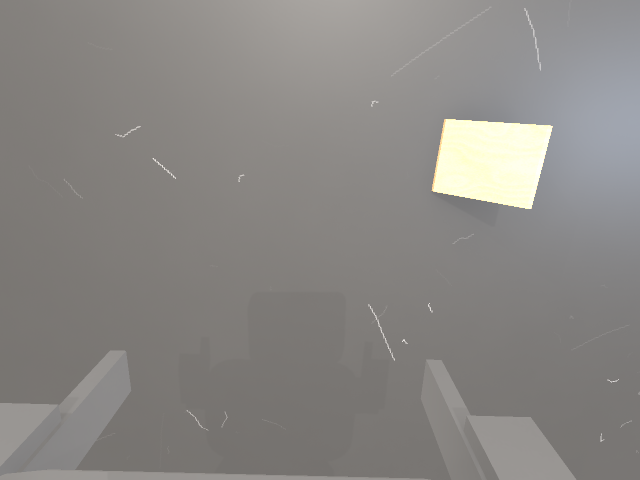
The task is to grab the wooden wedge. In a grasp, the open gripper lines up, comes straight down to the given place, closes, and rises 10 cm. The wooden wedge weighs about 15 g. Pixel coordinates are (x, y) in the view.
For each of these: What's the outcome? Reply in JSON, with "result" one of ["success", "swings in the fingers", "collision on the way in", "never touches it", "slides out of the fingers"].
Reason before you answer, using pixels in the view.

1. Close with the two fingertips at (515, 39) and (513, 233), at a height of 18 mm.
Way in: clear.
The fingers overlap it by 14 mm from their tips.
Width at the pads: 37 mm
Once gripped, the pads press on it head-on.
Weight: about 15 g
Center of mass: (491, 161), 9 mm horizontally from the middle of where it's gripped
The pads can hold that.
Answer: {"result": "success"}
